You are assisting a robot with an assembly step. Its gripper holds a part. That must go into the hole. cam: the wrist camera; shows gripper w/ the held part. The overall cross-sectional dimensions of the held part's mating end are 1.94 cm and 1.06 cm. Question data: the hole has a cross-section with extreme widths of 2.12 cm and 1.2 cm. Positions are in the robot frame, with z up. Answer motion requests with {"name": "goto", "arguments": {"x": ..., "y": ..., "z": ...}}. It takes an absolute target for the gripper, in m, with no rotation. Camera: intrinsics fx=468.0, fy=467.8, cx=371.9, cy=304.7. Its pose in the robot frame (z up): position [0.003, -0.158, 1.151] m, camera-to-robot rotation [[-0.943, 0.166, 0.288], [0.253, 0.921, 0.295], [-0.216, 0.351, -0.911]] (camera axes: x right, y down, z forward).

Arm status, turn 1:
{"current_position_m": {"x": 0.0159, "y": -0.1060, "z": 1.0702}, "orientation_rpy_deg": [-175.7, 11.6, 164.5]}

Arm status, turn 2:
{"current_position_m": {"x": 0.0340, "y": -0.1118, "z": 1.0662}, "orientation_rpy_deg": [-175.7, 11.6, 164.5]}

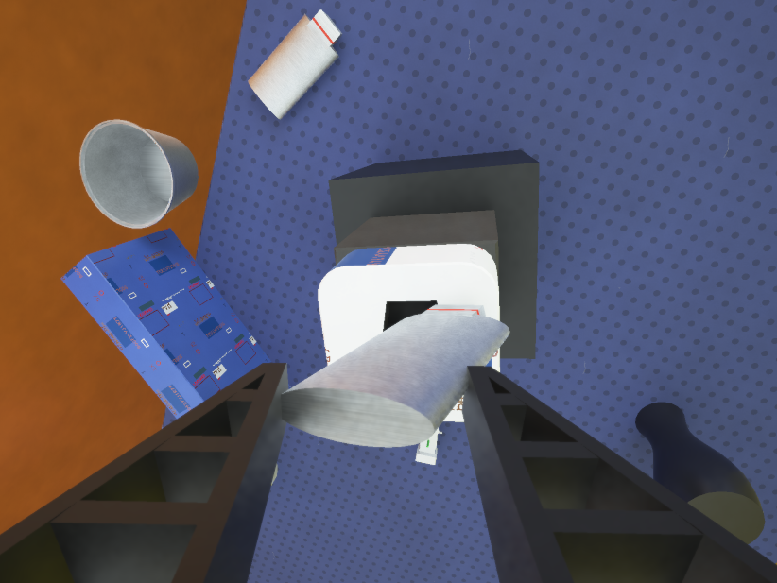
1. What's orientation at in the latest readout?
[-175.7, 11.6, 164.5]
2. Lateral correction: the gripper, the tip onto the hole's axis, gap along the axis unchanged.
{"name": "goto", "arguments": {"x": 0.0494, "y": -0.1140, "z": 1.0662}}
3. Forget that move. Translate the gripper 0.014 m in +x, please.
{"name": "goto", "arguments": {"x": 0.0480, "y": -0.1118, "z": 1.0662}}
